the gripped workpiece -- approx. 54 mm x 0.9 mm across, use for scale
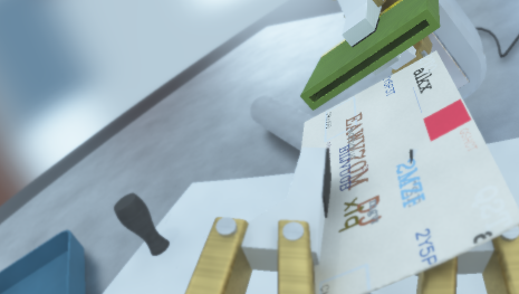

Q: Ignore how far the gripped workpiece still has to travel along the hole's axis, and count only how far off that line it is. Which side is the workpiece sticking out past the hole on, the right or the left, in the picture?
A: right
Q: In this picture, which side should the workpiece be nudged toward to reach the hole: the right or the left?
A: It should be nudged toward the left.
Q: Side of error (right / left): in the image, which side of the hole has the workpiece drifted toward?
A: Right
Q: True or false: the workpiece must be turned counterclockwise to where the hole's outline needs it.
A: True
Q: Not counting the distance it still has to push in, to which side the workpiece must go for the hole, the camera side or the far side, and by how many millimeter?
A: To the camera side, 3.5 mm.
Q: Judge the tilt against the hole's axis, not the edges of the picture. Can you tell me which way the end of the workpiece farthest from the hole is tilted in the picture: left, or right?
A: Right
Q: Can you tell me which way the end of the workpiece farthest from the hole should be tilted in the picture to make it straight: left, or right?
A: Left
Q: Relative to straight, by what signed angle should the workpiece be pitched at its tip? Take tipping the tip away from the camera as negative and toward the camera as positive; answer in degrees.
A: +5°
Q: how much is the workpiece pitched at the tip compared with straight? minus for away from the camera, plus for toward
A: -5°
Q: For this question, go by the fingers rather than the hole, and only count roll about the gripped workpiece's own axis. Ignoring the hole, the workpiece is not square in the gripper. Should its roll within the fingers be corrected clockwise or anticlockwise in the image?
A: Clockwise
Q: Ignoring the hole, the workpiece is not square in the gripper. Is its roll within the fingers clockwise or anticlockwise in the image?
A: Anticlockwise
